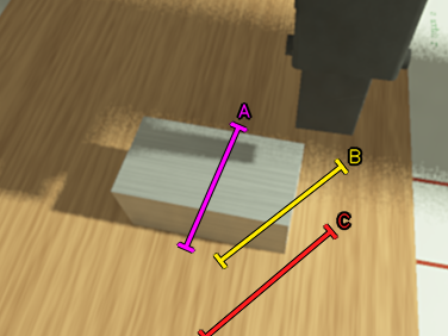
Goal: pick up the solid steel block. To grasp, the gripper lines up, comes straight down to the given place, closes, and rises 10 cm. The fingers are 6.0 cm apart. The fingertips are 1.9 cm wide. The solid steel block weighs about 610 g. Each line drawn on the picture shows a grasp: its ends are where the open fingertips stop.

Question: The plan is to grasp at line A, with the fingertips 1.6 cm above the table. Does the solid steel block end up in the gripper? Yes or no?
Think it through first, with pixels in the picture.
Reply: Open fingertips: (185, 247) and (238, 126)
Way in: clear.
The fingers overlap it by 1.6 cm from their tips.
Width at the pads: 3.6 cm
Once gripped, the pads press on it about 5° from head-on.
Weight: about 610 g
Center of mass: (214, 185), 0.1 cm horizontally from the middle of where it's gripped
The pads can hold that.
Answer: Yes
